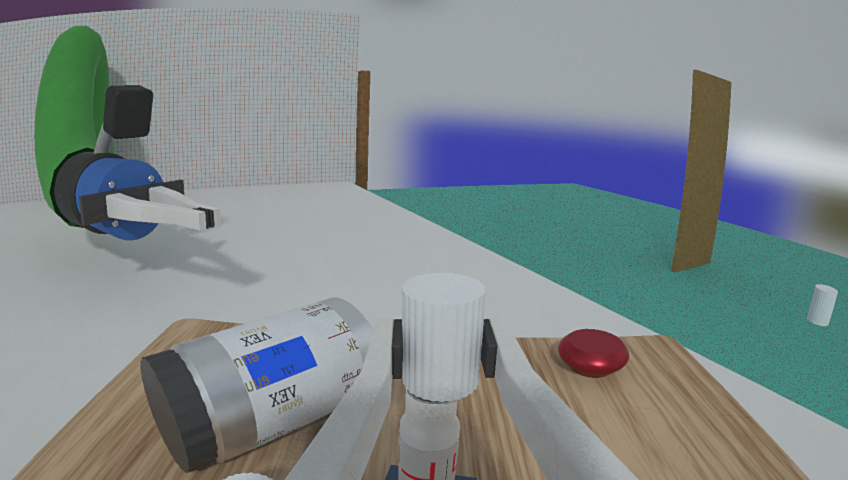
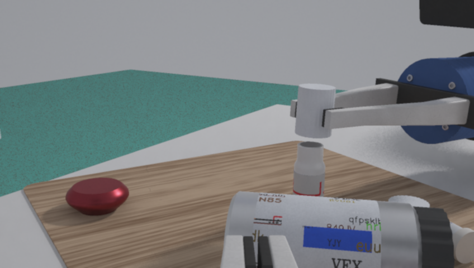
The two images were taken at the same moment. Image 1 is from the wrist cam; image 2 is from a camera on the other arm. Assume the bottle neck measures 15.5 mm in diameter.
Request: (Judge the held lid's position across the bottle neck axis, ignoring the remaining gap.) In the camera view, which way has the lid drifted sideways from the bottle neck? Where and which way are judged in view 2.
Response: To the right
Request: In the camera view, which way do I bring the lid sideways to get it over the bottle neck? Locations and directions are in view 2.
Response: To the left
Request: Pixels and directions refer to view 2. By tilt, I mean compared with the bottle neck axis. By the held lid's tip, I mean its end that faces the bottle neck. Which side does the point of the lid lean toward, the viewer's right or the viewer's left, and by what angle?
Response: The viewer's left, 2°
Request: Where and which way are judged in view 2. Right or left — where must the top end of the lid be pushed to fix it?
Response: It must be pushed to the left.
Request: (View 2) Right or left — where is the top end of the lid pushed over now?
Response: It is pushed over to the right.
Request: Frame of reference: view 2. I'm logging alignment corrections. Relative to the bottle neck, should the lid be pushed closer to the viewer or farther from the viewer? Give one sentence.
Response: It should be pushed closer to the viewer.
